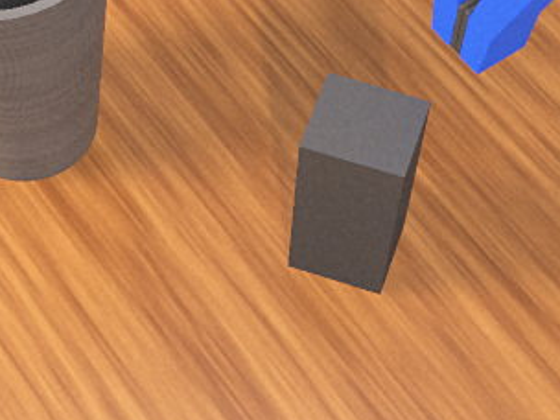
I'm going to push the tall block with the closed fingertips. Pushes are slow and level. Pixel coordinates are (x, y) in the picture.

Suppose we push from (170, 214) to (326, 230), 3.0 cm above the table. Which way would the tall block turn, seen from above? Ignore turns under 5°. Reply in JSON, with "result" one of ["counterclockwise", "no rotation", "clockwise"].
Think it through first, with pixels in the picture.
In the picture, it goes mostly right.
The center of mass is at (355, 188). Projected to the push's height, it's at (354, 196).
The push's line passes below the center of mass.
Pushing right, below the center of mass, turns it counterclockwise.
Answer: {"result": "counterclockwise"}
